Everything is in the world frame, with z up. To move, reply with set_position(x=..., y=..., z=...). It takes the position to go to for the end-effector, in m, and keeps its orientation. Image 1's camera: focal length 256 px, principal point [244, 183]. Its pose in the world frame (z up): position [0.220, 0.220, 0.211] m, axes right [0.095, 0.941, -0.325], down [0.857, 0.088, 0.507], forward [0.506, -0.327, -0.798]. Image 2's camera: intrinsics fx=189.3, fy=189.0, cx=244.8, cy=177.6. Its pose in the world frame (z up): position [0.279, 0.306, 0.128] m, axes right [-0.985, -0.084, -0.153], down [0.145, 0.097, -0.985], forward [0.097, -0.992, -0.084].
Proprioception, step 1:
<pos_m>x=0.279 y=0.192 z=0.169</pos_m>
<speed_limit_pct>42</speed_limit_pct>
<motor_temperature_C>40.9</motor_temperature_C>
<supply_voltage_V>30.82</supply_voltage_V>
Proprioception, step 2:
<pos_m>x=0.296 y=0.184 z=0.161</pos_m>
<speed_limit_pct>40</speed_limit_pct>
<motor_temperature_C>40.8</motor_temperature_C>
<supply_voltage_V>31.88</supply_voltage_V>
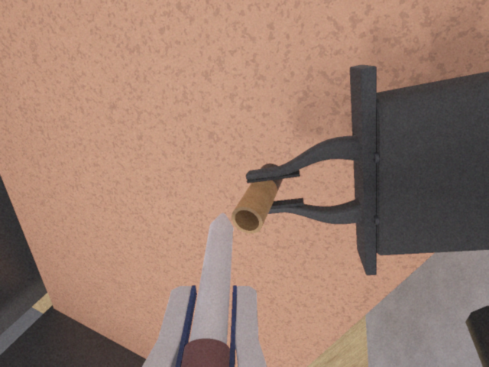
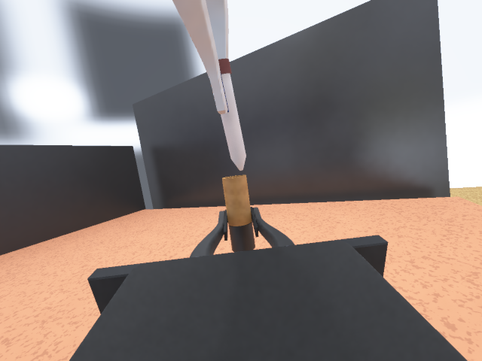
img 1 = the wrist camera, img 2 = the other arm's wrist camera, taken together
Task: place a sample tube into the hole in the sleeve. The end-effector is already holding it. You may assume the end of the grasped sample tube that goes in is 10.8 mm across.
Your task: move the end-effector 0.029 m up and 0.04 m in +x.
set_position(x=0.336, y=0.184, z=0.190)
